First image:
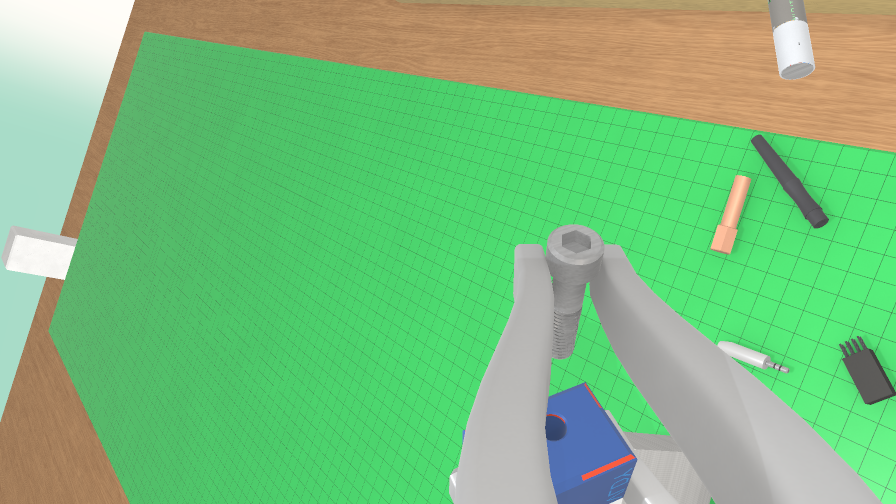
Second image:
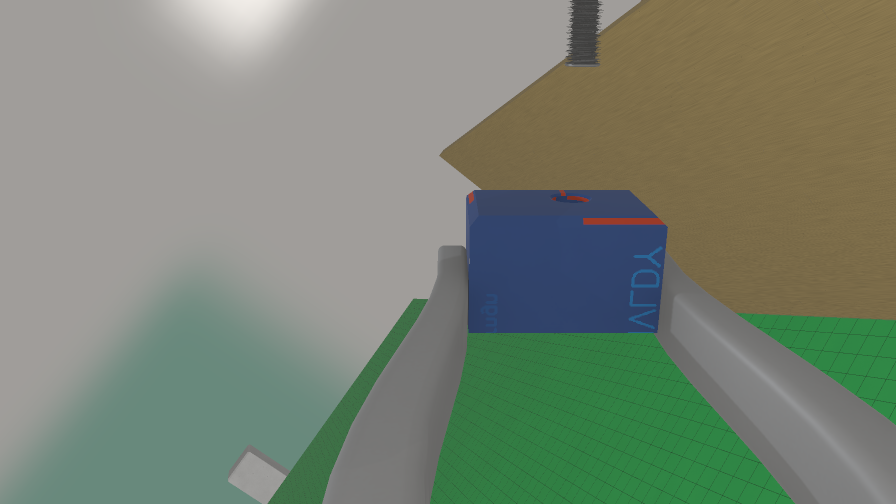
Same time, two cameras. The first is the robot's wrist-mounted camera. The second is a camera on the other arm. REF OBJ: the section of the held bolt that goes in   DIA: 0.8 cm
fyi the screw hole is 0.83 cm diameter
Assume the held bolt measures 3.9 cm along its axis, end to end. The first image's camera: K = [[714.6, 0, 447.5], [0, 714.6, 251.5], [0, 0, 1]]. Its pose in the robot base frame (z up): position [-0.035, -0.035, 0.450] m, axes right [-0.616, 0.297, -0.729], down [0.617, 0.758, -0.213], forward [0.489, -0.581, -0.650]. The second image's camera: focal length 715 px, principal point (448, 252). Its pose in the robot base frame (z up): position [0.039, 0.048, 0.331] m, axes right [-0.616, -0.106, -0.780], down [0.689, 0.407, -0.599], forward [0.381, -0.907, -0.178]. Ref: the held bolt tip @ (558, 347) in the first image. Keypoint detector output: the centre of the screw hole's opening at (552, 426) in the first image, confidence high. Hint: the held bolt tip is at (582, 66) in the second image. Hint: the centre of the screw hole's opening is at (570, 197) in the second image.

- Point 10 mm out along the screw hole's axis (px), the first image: (555, 407)
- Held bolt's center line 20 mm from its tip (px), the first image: (566, 297)
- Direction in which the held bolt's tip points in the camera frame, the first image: [0.01, 0.69, 0.72]
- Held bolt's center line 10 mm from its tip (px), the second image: (585, 18)
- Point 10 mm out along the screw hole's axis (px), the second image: (572, 153)
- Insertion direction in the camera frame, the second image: [0.00, 0.95, 0.31]
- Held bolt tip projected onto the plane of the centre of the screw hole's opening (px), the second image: (575, 191)
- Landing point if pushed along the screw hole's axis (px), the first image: (548, 406)
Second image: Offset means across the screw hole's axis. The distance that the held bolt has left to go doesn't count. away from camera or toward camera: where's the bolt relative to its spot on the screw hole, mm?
away from camera, 6.3 mm
